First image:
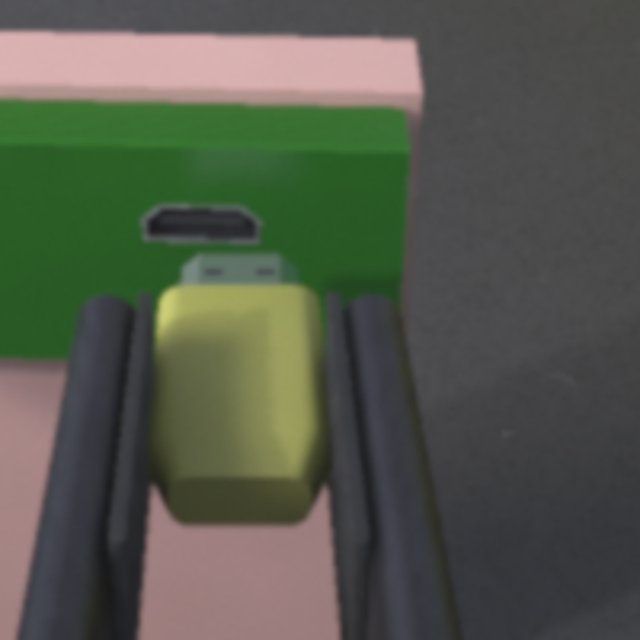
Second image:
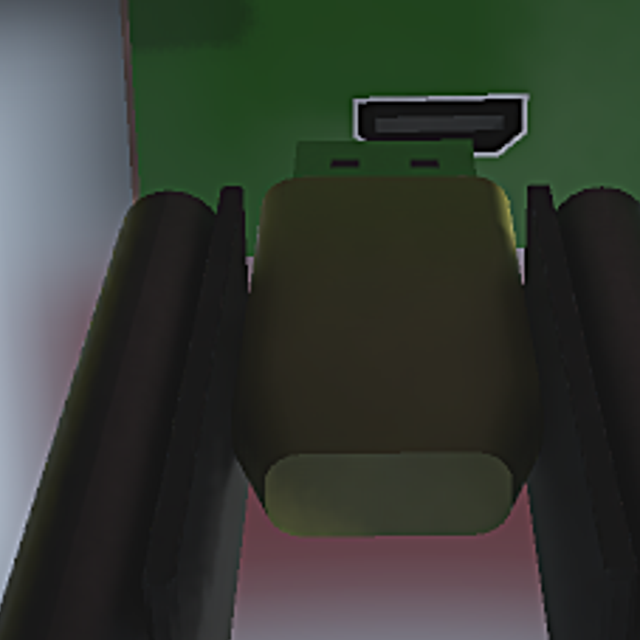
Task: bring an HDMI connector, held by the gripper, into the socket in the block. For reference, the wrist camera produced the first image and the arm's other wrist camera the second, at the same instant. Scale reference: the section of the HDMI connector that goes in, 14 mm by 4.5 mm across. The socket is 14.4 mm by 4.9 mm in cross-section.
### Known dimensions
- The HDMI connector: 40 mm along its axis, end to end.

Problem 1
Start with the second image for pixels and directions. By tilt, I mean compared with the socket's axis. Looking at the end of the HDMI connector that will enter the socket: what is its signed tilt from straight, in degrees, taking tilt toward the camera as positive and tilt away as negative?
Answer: 6°
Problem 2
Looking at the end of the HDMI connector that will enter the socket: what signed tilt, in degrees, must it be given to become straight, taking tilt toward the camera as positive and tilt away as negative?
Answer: -6°
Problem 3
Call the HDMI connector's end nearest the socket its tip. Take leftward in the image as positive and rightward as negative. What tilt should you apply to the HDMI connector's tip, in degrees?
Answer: 4°
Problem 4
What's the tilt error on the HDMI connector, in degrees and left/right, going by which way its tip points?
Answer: 4° right
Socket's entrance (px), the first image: (201, 223)
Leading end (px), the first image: (239, 269)
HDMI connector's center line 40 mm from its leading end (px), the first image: (239, 498)
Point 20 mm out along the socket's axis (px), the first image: (189, 329)
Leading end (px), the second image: (384, 164)
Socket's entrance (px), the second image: (440, 126)
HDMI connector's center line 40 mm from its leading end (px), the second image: (388, 489)
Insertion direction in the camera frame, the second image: [-0.06, -0.30, 0.95]
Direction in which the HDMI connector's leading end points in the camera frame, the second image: [-0.01, -0.41, 0.91]
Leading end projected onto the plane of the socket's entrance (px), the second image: (379, 128)
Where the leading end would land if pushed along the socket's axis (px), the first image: (242, 224)
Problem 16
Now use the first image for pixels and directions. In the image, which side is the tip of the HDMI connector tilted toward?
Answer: Left
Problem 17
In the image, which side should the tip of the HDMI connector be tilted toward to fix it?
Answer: Right
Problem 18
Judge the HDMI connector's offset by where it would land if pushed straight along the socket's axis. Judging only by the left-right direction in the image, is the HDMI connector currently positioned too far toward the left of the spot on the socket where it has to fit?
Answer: No
